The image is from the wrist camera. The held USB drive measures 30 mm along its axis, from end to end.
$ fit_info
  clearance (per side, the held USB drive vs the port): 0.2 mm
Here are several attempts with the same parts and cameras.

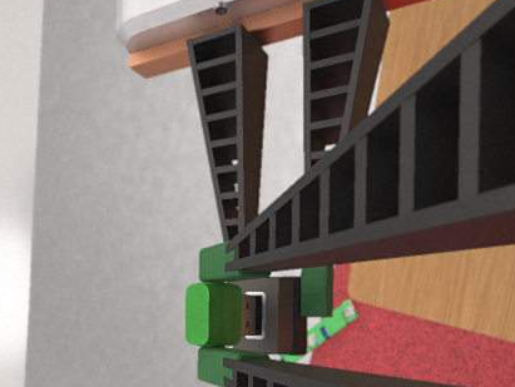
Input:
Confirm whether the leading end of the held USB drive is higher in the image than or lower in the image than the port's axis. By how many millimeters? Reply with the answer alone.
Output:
0.0 mm
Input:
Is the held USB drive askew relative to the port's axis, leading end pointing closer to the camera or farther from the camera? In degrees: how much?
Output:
0°
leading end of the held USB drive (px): (248, 315)
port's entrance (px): (254, 315)

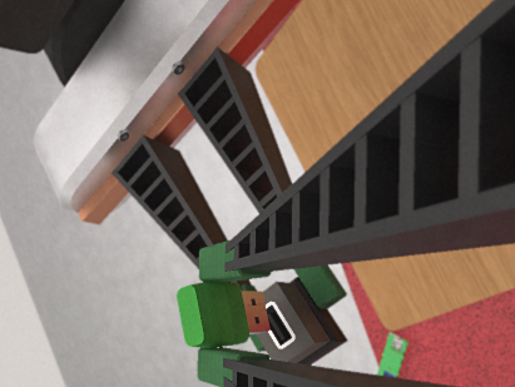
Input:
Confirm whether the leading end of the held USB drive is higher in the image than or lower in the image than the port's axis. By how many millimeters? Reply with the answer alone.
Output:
4.0 mm higher
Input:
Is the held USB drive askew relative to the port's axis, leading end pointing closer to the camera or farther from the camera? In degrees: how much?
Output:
7° closer
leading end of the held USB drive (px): (260, 312)
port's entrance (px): (276, 325)

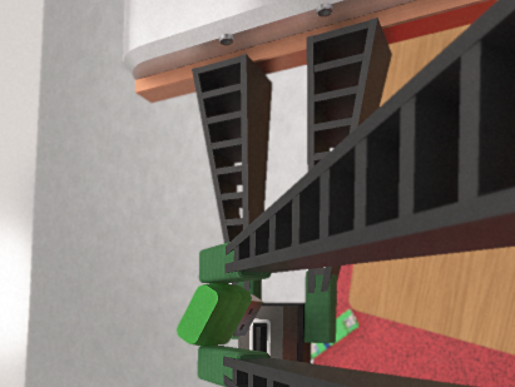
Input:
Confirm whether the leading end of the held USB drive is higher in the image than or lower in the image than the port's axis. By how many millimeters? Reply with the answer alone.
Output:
8.4 mm higher
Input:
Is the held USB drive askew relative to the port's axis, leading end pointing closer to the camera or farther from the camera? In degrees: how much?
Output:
0°
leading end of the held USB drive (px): (248, 315)
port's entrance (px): (259, 342)

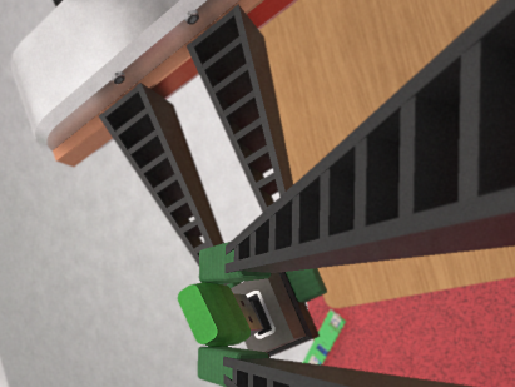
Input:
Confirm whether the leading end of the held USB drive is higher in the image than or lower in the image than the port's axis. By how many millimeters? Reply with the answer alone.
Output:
0.1 mm higher
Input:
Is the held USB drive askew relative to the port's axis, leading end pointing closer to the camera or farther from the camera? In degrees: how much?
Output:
2° closer
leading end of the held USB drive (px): (248, 315)
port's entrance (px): (257, 314)

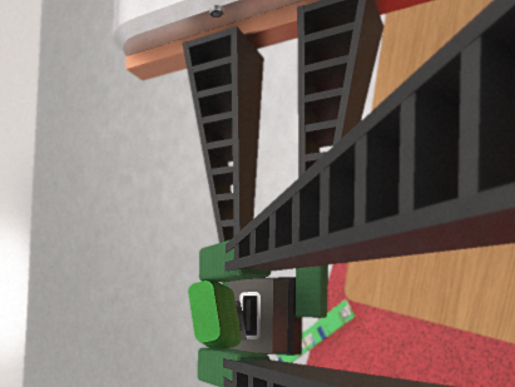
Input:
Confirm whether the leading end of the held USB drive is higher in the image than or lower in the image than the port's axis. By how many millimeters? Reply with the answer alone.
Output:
1.9 mm lower
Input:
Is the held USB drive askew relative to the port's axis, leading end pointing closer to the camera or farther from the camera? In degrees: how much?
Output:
11° farther
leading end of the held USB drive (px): (236, 321)
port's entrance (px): (249, 315)

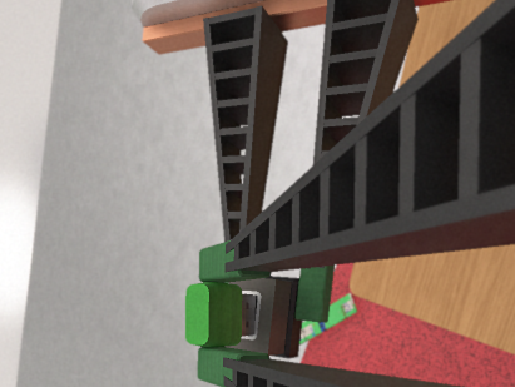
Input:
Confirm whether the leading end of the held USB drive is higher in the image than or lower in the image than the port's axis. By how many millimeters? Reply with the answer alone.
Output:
0.0 mm
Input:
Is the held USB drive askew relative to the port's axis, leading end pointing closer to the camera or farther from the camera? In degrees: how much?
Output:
0°
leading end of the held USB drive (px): (248, 315)
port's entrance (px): (248, 315)

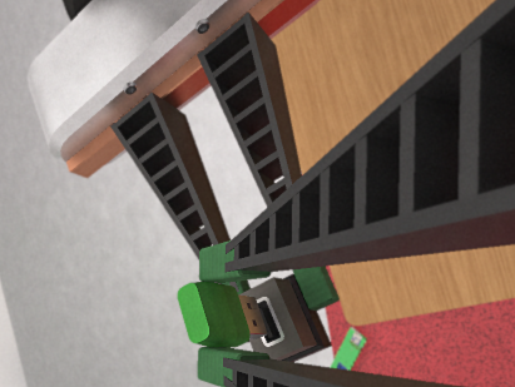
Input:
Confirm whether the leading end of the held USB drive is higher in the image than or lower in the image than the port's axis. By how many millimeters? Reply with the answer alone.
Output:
1.0 mm higher
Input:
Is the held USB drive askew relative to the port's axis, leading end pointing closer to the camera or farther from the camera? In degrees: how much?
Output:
7° closer
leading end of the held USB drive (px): (255, 318)
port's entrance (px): (266, 321)

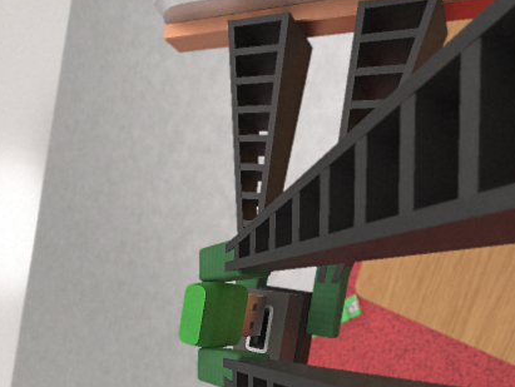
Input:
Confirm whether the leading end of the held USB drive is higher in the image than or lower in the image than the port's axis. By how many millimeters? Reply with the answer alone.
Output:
4.0 mm higher
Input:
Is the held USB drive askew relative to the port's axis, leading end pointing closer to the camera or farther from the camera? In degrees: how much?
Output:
9° closer
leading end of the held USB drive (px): (257, 314)
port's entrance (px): (259, 327)
